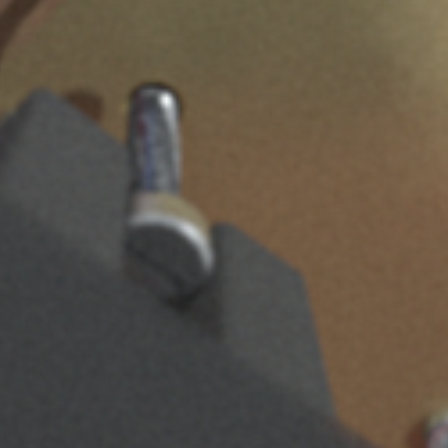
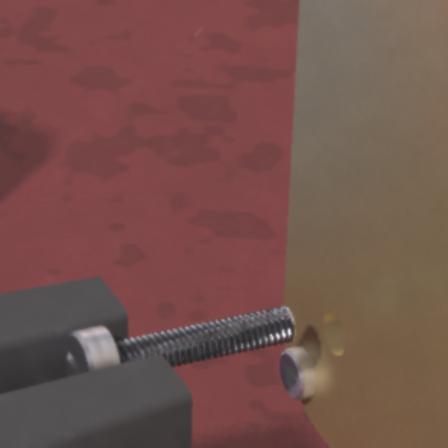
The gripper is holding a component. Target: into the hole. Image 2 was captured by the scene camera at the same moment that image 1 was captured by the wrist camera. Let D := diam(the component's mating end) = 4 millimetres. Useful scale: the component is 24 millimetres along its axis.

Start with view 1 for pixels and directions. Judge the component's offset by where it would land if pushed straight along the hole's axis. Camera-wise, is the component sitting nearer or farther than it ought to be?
nearer
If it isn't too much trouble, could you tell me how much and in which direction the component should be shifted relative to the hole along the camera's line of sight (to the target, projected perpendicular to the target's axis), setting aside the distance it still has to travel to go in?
2.1 mm away from the camera
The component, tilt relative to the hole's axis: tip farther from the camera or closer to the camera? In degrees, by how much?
Farther, 1°
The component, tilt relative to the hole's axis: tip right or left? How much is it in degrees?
Left, 1°
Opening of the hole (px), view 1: (153, 108)
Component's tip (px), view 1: (152, 111)
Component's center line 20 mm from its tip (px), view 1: (152, 237)
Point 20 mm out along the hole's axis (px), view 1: (149, 232)
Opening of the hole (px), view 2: (334, 333)
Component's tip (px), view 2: (288, 323)
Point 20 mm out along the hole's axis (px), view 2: (161, 374)
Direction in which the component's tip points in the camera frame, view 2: [0.89, -0.14, 0.42]
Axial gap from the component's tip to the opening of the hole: 4.8 mm
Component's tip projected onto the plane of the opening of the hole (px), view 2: (328, 314)
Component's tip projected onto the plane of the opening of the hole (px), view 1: (153, 85)
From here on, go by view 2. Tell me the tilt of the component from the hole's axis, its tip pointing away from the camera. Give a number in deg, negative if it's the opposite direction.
1
